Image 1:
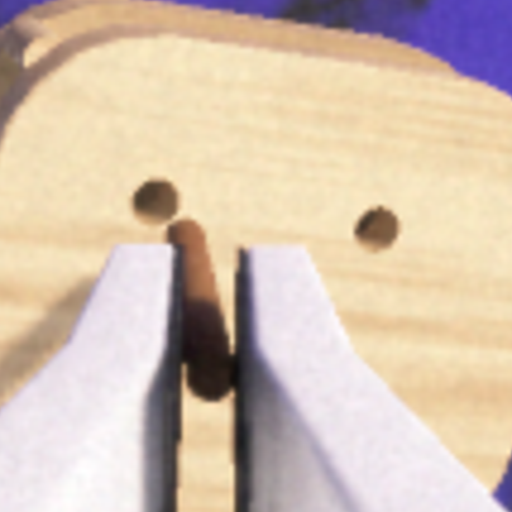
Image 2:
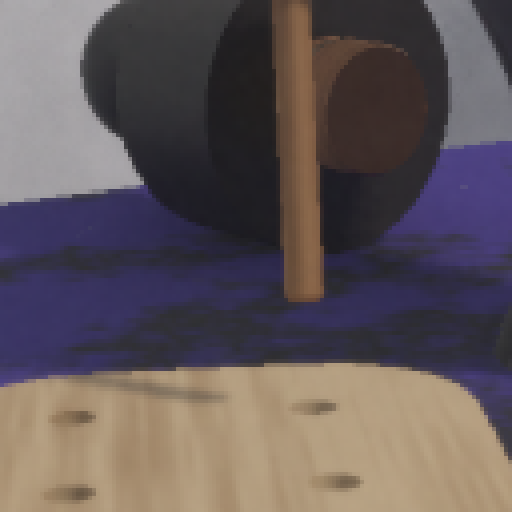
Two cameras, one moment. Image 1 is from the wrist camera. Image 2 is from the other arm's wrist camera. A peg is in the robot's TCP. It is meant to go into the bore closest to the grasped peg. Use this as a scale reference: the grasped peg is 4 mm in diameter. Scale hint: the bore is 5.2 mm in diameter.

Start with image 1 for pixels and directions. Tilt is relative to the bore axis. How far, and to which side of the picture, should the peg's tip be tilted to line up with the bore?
13° to the left
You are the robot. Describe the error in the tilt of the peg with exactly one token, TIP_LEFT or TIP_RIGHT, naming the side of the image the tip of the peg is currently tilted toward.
TIP_RIGHT
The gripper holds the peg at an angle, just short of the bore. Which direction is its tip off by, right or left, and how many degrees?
Right, 13 degrees
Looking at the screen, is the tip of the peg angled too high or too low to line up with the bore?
Too low
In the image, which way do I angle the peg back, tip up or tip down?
Tip up
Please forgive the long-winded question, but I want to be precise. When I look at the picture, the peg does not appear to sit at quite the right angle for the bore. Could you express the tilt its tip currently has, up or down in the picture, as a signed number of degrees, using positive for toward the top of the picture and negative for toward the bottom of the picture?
-4°
